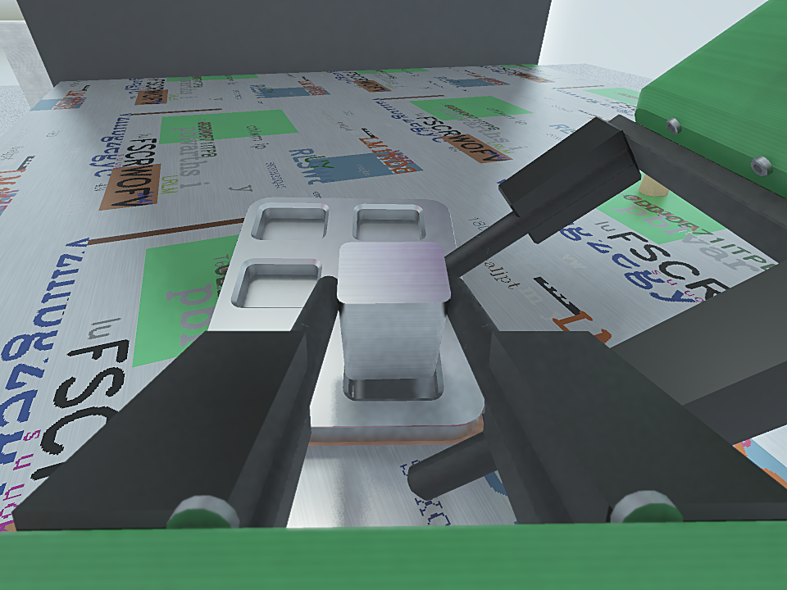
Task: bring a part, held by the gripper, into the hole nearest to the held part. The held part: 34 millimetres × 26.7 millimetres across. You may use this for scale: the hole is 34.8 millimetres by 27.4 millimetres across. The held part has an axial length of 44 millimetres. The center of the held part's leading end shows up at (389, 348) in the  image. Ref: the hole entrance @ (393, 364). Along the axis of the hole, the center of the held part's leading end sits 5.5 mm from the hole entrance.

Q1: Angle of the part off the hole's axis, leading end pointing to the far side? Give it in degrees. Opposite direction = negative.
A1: 0
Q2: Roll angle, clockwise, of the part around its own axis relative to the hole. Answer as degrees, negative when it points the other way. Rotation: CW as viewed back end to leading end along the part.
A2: -1
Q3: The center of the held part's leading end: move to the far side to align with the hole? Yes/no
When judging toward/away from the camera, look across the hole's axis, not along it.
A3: no
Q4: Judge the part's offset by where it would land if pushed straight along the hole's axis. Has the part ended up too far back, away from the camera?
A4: Yes
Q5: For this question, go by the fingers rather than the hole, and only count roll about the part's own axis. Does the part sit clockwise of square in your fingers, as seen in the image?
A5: No
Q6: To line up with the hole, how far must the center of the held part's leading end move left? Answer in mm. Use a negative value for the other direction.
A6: -1.8
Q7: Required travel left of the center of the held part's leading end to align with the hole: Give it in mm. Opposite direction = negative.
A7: -1.8
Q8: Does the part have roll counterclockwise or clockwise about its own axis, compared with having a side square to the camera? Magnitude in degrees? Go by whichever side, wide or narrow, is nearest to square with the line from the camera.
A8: counterclockwise, 4°
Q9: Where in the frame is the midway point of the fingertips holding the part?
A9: (391, 290)
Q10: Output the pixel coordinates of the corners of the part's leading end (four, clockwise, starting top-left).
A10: (346, 322), (428, 321), (435, 377), (344, 380)
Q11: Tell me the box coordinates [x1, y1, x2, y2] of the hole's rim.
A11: [347, 336, 439, 396]
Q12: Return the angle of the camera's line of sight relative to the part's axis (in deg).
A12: 34°
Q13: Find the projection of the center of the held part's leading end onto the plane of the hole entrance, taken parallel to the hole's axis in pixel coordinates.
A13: (388, 356)
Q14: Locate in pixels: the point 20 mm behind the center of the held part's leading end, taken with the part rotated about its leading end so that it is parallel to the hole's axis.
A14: (390, 317)
